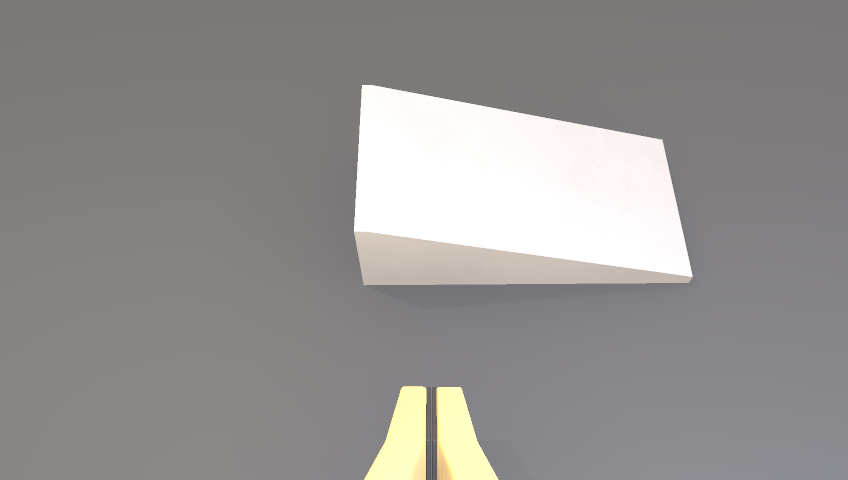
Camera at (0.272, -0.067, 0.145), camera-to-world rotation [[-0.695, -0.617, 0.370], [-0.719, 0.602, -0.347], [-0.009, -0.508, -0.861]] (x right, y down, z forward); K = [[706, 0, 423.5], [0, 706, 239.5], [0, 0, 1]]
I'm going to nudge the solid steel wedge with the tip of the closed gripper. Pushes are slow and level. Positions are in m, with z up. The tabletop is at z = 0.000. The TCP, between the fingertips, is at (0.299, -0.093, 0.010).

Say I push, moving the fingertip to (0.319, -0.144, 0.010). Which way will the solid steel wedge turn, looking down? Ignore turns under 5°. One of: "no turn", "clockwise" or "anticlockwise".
anticlockwise
